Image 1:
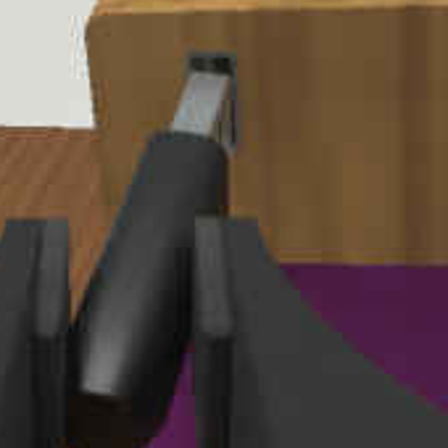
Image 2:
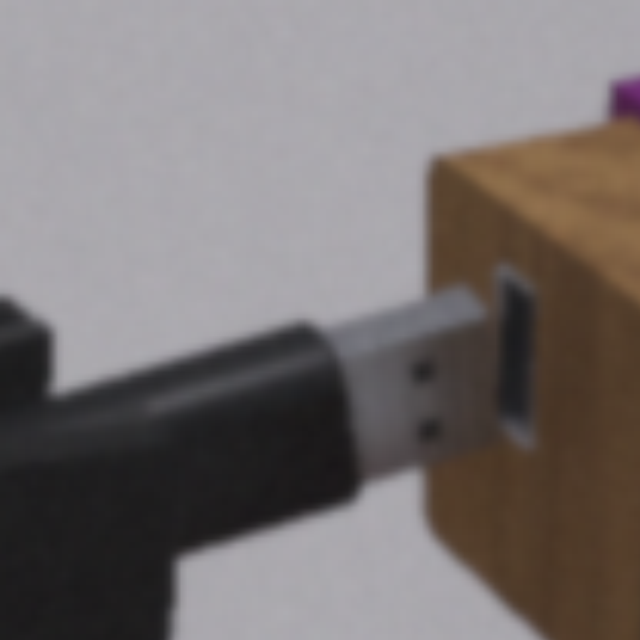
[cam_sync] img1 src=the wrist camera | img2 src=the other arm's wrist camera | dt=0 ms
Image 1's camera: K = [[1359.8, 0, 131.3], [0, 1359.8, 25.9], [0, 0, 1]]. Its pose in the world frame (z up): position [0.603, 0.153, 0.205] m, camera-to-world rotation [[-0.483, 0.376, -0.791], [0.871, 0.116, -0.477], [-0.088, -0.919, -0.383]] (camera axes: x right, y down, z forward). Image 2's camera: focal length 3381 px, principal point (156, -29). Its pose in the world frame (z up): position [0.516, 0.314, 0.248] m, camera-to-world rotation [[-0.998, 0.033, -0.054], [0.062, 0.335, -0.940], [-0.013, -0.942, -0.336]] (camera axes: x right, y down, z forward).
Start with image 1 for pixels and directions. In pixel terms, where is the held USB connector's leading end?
(211, 114)

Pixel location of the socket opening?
(213, 104)

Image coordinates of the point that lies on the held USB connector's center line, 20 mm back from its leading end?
(170, 228)

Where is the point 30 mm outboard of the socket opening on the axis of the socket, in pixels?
(184, 241)

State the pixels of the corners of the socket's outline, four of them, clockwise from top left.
(189, 56), (230, 56), (236, 150), (197, 150)

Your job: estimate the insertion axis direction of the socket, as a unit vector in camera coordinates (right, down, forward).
[0.15, -0.39, 0.91]

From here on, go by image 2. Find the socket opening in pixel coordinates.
(515, 356)

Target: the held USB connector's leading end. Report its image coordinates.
(485, 364)

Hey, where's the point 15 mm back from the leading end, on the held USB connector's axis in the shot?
(298, 421)

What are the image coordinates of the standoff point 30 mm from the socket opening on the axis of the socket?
(151, 435)

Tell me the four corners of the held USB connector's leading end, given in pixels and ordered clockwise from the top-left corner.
(466, 282), (489, 312), (504, 444), (481, 413)

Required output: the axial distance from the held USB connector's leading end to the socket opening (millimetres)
2.6

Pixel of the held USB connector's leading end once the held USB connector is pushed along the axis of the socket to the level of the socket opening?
(515, 357)

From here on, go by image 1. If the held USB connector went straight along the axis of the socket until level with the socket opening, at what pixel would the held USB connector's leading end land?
(213, 104)

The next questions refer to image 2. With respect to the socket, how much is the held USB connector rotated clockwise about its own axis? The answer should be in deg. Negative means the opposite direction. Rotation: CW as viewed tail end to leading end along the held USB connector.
5

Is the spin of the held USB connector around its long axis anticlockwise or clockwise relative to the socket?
clockwise

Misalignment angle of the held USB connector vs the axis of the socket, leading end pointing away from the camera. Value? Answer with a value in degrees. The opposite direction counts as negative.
-11

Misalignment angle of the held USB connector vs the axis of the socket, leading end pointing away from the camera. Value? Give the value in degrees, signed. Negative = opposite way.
-11

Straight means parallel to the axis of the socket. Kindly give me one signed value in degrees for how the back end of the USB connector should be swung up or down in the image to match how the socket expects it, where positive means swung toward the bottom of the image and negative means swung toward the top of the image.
-5°

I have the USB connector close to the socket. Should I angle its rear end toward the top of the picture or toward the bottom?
Top

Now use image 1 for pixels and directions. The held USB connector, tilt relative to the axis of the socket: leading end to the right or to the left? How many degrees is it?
5° right
